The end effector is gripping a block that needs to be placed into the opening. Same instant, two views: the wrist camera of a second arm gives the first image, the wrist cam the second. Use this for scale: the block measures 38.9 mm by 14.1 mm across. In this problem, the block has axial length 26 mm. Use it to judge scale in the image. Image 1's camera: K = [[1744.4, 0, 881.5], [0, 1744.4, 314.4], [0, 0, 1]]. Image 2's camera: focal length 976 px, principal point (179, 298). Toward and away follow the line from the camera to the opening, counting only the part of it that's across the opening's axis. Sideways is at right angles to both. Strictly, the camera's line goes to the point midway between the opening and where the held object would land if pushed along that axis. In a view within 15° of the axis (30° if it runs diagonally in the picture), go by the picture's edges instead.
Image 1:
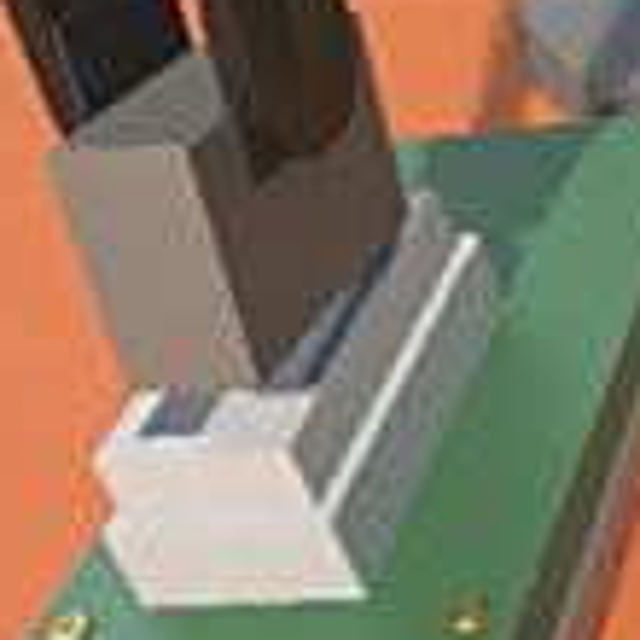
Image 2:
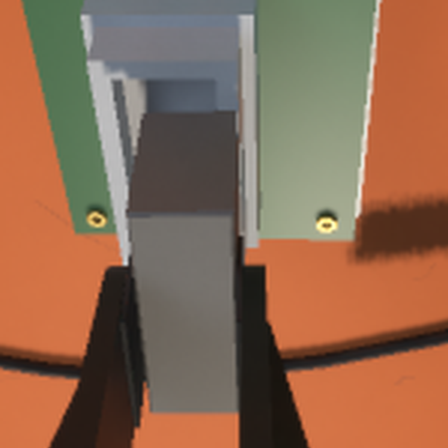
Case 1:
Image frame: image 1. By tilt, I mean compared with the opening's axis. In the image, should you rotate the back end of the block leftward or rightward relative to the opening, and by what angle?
Leftward, 8°

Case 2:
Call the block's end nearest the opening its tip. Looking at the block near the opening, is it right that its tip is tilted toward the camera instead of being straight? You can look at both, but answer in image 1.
Yes

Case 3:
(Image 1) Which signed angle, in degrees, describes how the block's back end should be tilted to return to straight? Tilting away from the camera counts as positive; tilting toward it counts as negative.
-6°

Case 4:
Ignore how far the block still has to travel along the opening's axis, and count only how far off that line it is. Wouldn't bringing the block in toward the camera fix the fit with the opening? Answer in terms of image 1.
No

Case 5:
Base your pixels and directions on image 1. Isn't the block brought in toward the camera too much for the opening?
Yes

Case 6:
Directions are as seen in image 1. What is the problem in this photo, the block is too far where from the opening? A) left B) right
B

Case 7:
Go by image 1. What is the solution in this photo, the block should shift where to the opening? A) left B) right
A
